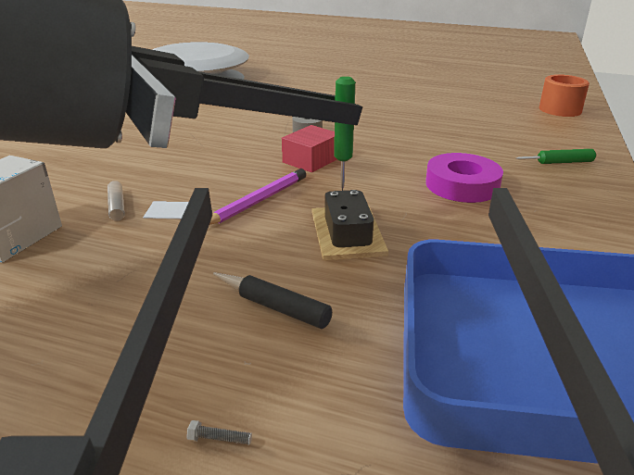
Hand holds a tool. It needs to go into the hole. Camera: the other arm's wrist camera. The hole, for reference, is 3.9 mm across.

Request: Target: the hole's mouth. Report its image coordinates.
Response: (344, 207)

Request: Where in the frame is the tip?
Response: (342, 190)

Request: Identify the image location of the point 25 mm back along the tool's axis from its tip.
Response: (343, 148)

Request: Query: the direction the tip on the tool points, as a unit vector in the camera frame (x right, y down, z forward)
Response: [-0.02, 0.87, 0.50]

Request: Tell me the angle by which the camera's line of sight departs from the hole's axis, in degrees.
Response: 61

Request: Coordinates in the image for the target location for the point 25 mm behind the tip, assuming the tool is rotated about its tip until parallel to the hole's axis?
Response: (343, 148)

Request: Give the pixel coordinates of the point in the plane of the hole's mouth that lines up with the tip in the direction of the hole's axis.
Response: (341, 205)

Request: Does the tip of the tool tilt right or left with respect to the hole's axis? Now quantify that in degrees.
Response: 0°

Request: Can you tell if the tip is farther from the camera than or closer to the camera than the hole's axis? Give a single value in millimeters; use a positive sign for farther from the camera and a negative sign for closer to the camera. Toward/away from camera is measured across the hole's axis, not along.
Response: +2

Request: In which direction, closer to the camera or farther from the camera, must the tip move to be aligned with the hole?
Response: Closer
